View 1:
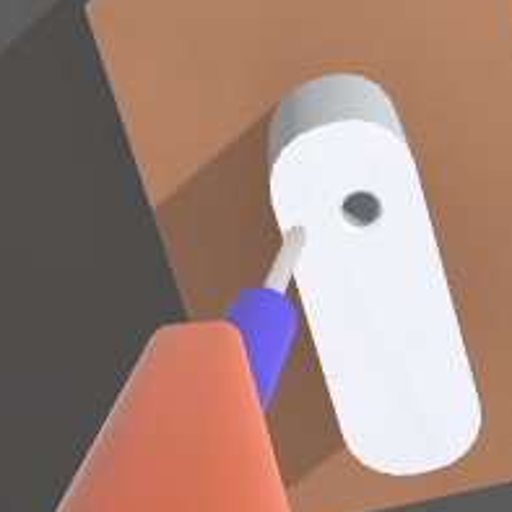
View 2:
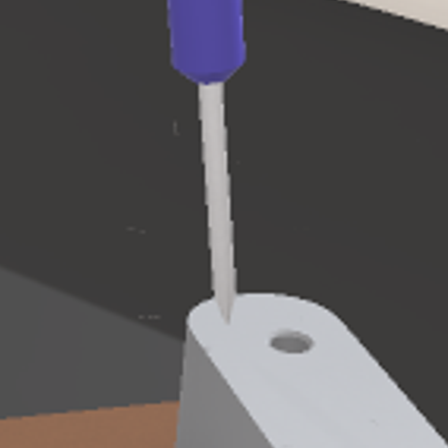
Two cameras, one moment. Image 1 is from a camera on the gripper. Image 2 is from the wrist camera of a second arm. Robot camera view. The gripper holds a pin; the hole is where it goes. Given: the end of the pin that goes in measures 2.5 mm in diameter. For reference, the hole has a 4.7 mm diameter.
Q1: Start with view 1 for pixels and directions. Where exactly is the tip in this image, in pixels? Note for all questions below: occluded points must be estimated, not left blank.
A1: [301, 225]
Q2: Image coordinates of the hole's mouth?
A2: [360, 211]
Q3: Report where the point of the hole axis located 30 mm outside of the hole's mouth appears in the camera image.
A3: [377, 297]
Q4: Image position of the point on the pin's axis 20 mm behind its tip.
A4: [277, 280]
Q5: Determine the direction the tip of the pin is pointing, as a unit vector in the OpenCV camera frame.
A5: [0.29, -0.33, 0.90]
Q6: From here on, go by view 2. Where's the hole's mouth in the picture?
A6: [289, 341]
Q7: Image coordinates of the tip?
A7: [227, 323]
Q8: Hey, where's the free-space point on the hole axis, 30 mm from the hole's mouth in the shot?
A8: [321, 98]
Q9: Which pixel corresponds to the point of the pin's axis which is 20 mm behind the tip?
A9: [215, 161]
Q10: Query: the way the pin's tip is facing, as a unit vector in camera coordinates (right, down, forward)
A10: [0.05, 0.82, 0.57]
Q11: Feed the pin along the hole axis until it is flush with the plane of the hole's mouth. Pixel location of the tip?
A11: [225, 342]
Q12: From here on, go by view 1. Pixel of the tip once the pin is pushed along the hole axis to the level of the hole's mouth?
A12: [301, 219]
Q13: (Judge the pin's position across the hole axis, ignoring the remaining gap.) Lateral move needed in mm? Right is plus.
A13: 7.7 mm
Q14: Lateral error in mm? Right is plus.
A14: -7.7 mm
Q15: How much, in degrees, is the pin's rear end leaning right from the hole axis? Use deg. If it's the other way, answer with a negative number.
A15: -9.1
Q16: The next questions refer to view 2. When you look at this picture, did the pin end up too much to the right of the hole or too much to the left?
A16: left
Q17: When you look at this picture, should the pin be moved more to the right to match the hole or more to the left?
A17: right
